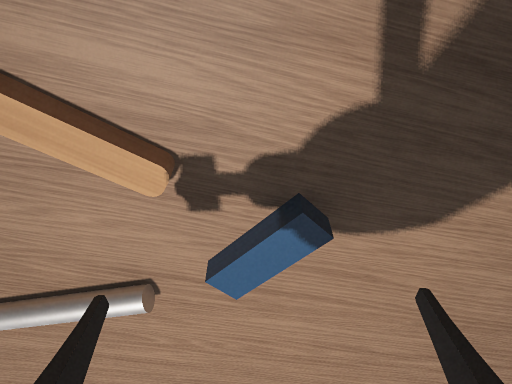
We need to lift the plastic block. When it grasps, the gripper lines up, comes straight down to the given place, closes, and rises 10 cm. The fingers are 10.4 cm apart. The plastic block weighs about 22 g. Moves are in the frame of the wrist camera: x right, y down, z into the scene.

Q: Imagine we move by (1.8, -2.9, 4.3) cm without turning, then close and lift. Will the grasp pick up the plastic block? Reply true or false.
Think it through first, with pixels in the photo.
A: Open fingertips: (187, 207) and (407, 202)
Their height above the table: 0.8 cm
Way in: clear.
The fingers overlap it by 0.7 cm from their tips.
They meet a corner or a slope.
That's too steep for friction to hold.
Answer: false

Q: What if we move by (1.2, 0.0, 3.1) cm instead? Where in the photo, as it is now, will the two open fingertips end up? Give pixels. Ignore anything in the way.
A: (168, 275) and (409, 270)

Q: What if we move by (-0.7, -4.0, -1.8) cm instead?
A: (52, 179) and (427, 169)

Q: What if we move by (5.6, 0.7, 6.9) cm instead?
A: (266, 270) and (455, 265)

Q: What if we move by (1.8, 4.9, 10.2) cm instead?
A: (207, 321) and (365, 318)

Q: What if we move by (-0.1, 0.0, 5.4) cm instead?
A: (156, 263) and (360, 258)

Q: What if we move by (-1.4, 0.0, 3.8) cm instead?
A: (115, 271) and (343, 266)
